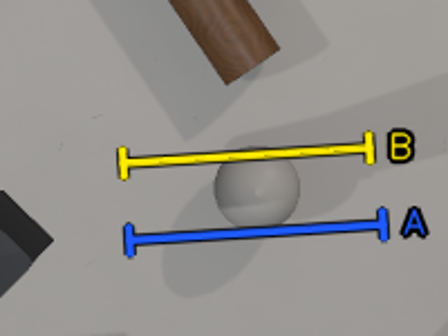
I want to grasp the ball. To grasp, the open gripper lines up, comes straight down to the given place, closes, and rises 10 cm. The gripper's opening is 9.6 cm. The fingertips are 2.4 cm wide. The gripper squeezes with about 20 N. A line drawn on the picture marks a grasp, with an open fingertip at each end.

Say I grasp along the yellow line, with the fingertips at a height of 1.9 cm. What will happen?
It's held firmly, and lifts cleanly.
